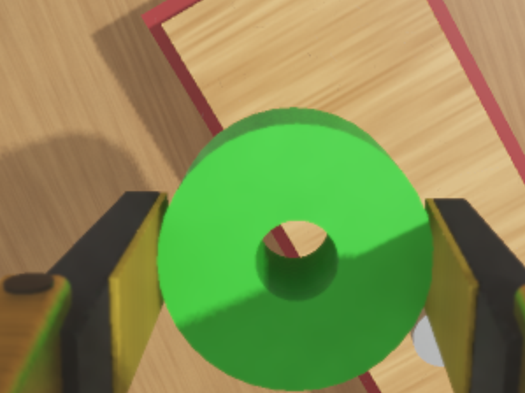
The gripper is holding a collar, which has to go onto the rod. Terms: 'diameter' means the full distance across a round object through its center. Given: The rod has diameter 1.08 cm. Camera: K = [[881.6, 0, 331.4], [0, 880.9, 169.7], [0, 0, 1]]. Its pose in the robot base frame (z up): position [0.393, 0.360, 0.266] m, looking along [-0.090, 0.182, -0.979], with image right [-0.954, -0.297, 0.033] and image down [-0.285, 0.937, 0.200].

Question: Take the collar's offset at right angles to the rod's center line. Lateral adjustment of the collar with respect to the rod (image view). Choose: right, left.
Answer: Right
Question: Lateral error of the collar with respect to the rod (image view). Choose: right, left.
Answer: Left
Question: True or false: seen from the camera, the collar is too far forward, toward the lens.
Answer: True
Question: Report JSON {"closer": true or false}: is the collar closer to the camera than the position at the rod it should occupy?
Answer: {"closer": true}
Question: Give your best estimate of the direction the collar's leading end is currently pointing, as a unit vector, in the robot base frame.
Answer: [0.02, 0.04, -1.00]
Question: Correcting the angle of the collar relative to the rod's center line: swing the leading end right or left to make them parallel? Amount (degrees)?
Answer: 2° right
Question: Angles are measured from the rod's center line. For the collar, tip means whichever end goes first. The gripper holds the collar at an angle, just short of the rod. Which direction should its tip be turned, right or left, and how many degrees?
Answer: Right, 2 degrees
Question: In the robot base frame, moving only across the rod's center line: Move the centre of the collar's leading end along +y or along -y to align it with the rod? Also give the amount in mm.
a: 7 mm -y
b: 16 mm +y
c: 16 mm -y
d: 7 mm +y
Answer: b
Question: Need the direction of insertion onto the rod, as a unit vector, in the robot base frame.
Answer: [0.00, 0.00, -1.00]
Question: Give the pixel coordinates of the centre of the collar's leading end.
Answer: (293, 223)
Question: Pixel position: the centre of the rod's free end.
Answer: (443, 338)
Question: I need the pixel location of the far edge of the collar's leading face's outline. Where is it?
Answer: (320, 331)
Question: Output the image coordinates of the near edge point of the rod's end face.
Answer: (436, 310)
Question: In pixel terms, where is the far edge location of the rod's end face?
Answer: (449, 365)
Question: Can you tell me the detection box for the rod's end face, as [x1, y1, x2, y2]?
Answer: [413, 310, 473, 366]
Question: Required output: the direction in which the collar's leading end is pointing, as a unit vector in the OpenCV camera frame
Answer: [-0.06, -0.17, 0.98]
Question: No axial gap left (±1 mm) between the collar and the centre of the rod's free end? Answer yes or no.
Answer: no
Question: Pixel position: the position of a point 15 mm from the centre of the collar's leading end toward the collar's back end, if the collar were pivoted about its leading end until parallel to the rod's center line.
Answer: (292, 251)
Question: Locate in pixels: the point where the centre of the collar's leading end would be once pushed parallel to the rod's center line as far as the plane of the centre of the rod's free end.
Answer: (294, 205)
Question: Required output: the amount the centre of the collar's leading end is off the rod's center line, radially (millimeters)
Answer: 36
